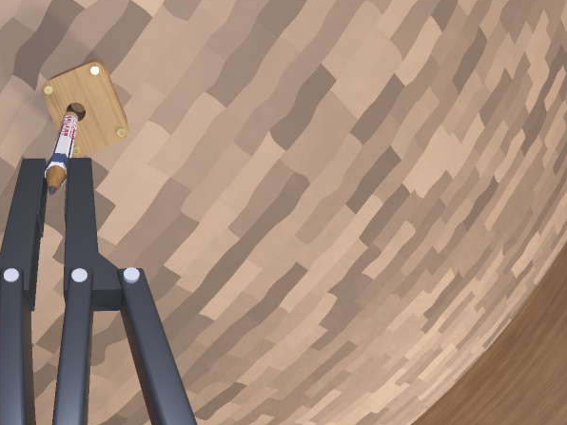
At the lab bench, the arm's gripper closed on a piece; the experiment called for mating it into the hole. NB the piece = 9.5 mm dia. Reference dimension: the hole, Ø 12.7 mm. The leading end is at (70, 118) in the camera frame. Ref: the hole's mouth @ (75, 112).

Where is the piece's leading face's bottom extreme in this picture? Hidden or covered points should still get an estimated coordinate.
(70, 124)

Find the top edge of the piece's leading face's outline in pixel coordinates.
(70, 112)

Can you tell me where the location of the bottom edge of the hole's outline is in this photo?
(76, 121)

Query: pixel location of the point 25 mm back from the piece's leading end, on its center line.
(68, 128)

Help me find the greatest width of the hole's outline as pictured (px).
20

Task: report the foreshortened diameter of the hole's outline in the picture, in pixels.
19

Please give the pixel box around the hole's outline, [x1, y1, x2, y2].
[65, 102, 85, 121]

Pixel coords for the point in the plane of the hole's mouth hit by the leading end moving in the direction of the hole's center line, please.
(71, 115)

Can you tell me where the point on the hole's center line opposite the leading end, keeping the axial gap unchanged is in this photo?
(74, 114)

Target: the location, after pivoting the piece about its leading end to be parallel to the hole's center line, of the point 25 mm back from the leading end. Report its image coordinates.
(66, 127)

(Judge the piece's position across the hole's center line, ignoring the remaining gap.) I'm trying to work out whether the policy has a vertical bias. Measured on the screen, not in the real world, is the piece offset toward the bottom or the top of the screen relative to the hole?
Bottom

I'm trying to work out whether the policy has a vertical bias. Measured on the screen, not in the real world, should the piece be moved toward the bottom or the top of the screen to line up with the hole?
Top

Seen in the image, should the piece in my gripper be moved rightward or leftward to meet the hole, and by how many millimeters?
Rightward, 2.5 mm

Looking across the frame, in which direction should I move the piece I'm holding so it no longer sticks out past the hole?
To the right.

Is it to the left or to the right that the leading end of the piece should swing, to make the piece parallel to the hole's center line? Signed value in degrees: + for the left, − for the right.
-2

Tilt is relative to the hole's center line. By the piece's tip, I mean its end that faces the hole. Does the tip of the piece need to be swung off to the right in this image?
Yes.
